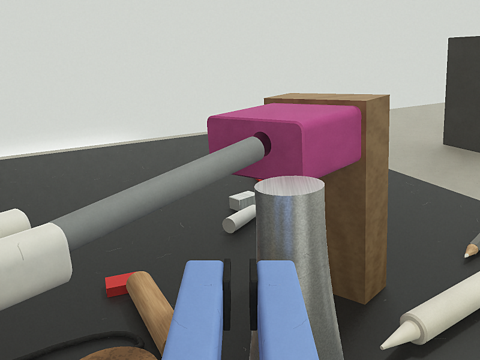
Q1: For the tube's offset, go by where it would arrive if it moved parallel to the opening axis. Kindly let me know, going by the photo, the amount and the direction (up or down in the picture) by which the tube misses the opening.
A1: Down, 1.1 mm

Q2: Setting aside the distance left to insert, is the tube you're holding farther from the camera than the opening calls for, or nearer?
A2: Nearer

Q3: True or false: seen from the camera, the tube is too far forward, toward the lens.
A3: True

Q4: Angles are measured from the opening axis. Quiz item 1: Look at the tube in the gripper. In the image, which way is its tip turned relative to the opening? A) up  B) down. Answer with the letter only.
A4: A

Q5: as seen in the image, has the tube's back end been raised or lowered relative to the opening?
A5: it's been lowered.

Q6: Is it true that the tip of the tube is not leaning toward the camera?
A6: No

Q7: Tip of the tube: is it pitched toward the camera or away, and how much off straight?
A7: Toward, 2°
